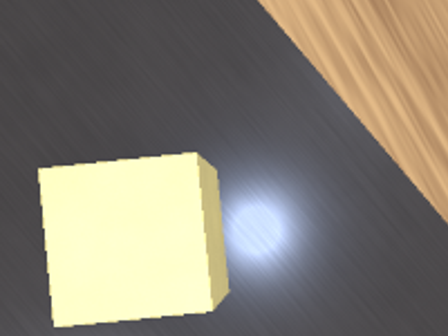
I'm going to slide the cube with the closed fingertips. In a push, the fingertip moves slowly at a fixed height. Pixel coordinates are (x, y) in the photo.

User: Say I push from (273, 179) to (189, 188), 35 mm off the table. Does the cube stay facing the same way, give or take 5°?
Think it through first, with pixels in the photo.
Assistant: In the photo, it goes mostly left.
The center of mass is at (146, 238).
The push's line passes above the center of mass.
Pushing left, above the center of mass, turns it counterclockwise.
Answer: No.
